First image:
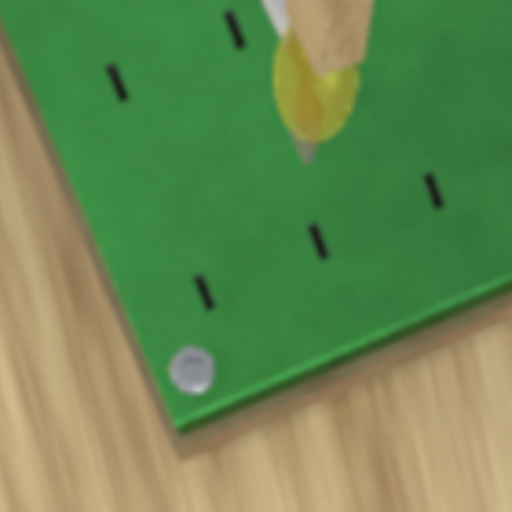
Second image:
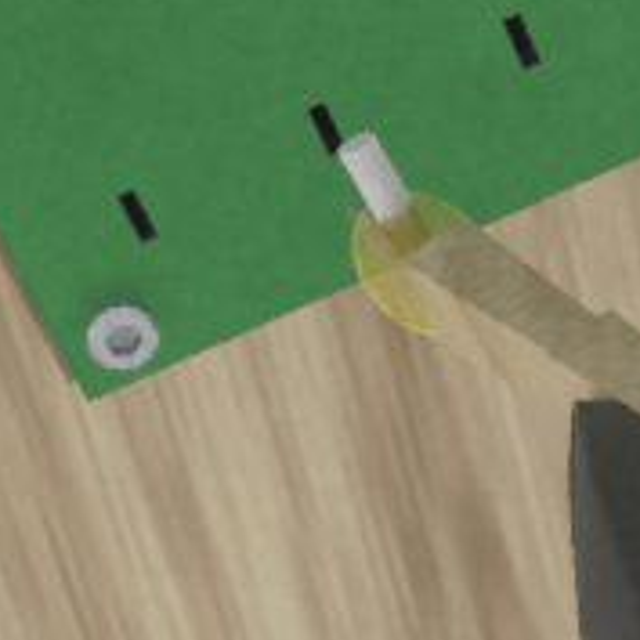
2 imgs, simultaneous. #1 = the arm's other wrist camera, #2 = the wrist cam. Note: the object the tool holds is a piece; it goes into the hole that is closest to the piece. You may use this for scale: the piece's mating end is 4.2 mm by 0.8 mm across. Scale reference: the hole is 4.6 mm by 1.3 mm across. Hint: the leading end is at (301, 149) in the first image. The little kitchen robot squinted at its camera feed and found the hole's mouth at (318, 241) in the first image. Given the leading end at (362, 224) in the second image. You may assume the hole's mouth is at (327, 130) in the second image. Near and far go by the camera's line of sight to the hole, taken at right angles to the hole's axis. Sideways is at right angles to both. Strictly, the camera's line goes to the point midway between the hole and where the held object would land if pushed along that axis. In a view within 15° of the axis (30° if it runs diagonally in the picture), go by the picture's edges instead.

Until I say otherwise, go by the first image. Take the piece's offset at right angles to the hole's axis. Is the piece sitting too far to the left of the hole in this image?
Yes
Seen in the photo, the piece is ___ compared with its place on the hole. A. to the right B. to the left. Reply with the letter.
B
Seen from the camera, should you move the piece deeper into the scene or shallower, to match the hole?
Shallower
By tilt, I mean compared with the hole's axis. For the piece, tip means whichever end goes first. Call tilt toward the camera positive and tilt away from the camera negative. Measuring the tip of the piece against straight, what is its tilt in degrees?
+13°
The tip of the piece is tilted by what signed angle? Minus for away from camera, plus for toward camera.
+13°
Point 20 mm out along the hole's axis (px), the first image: (321, 171)
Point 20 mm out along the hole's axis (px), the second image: (392, 245)
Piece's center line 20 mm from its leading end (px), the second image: (485, 302)
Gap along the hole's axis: 20.5 mm
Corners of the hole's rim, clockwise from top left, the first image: (307, 227), (316, 223), (329, 256), (321, 260)
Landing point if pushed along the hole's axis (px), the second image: (299, 107)
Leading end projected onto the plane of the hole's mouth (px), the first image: (301, 224)
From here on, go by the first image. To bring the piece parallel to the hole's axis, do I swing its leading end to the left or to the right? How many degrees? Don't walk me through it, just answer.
8° right
